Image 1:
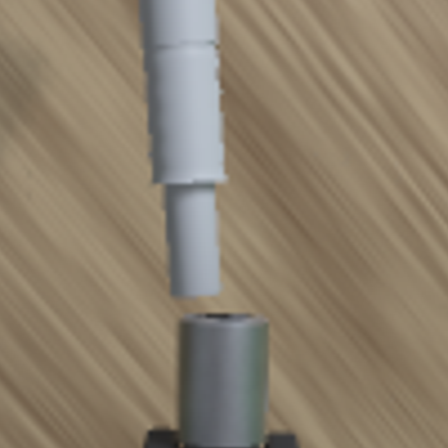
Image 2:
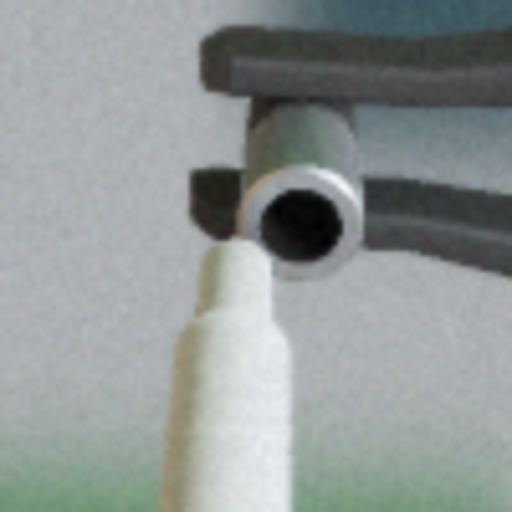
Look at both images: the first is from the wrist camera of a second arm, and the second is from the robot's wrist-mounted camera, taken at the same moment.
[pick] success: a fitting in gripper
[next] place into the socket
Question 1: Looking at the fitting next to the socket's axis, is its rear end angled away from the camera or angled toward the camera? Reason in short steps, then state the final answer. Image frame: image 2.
If it were straight, the fitting would be seen about 26° from end-on
It's seen about 31° from end-on
Its rear end leans 31 - 26 = 5° away from the camera, so its tip points toward the camera
Answer: Away
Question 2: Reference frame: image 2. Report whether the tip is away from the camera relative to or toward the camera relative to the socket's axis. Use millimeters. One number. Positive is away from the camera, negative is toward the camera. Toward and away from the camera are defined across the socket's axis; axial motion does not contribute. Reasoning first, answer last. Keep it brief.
Image 2: tip at (235,269), socket at (301,226)
Image 1: tip at (195,294), socket at (224,316)
Let g be the gap along the axis, d the offset away from image 2's camera, and s the offset to the right in image 2
s ≈ -4.6 mm
In image 2 it looks 3.1 mm out along the axis: 0.41 g + 0.91 d + 0.04 s = 3.1
In image 1 it looks 2.2 mm out along the axis: 1.0 g - 0.08 s = 2.2
Solving: g = 1.8 mm, d = 2.8 mm
Answer: 2.8
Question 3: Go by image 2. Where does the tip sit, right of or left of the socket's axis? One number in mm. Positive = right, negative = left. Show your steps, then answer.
Tip at (235,269), socket at (301,226)
Gap along the axis ≈ 1.9 mm
Pushed straight in, it lands at (236,258)
Its miss has a component of 62.9 px left
Scale that way ≈ 13.75 px/mm
Offset = 62.9 / 13.75 = 4.6 mm
Answer: -4.6
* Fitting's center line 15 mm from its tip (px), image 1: (186,148)
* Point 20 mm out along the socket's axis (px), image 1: (228,115)
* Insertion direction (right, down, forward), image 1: [-0.02, 0.99, 0.11]
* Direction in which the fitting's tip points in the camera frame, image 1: [0.06, 0.99, 0.13]
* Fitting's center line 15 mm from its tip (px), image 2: (229,387)
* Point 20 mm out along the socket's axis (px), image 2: (299,360)
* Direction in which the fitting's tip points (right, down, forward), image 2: [0.04, -0.54, 0.84]
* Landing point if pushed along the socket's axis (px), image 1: (195,312)
